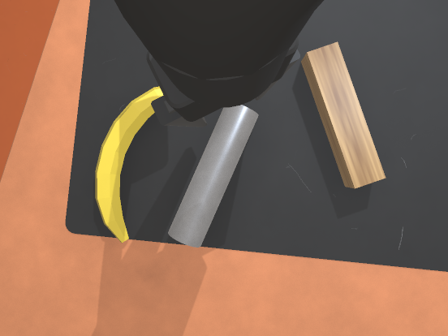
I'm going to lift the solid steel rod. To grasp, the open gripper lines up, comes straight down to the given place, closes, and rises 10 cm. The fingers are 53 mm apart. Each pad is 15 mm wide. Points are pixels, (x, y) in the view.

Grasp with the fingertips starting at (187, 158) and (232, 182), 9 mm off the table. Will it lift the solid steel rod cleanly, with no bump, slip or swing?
Yes
